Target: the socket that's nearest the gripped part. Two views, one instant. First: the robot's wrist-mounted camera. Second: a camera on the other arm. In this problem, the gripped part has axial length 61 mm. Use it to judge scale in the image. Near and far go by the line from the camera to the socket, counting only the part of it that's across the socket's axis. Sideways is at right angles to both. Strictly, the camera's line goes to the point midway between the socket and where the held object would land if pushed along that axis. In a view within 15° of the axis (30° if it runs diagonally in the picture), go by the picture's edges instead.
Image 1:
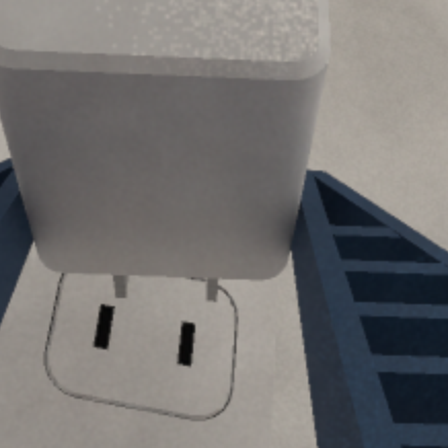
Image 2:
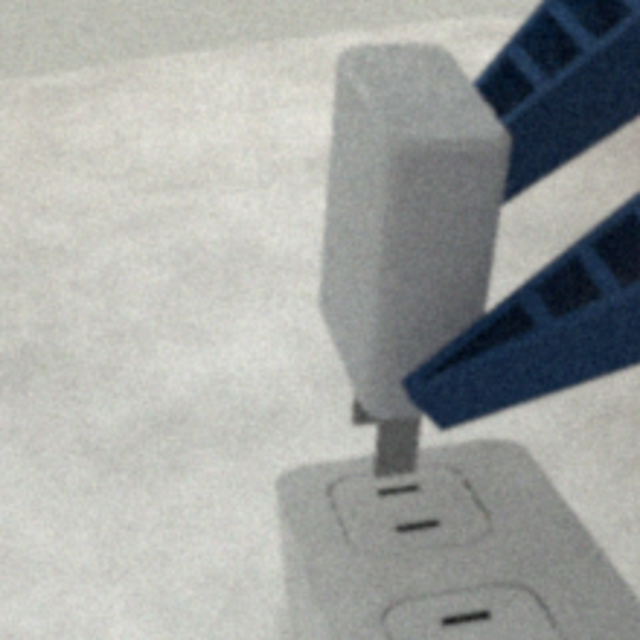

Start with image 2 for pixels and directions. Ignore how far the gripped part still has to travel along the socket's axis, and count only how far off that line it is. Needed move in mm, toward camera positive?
-1 mm
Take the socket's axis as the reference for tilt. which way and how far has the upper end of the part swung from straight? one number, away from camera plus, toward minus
-14°
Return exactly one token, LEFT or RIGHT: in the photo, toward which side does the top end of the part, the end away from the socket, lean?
RIGHT
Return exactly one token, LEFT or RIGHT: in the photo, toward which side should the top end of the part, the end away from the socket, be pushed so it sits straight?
LEFT
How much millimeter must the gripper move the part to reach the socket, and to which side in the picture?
4 mm to the right
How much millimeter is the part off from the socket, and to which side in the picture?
4 mm to the left
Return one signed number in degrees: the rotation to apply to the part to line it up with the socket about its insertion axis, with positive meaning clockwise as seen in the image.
4
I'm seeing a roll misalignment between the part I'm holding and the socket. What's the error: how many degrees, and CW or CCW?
4° CCW
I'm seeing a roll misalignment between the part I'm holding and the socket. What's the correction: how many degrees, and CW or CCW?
4° CW
